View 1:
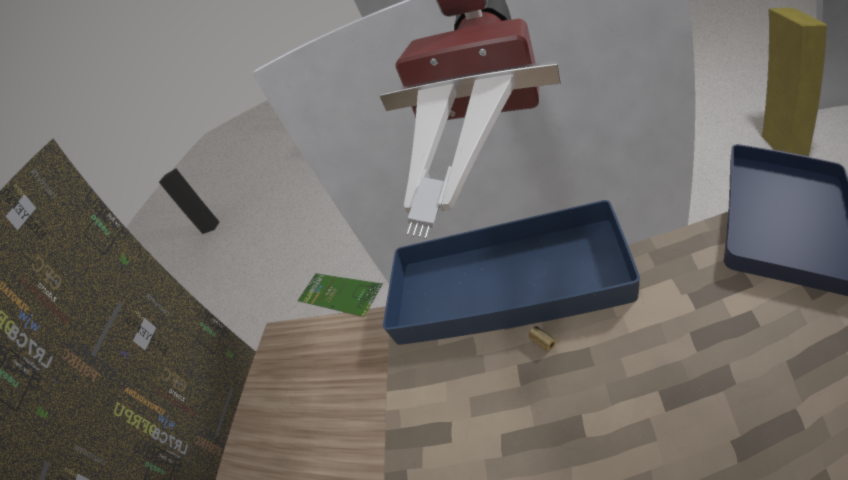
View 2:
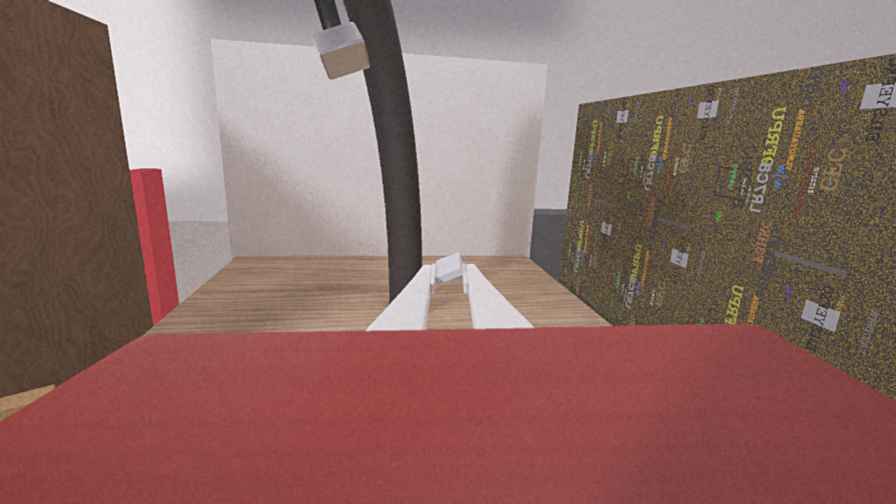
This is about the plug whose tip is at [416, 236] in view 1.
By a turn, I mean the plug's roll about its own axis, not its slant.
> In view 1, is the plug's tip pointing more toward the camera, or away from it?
toward

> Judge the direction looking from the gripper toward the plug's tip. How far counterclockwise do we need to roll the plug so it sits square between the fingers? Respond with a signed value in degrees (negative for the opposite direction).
-22
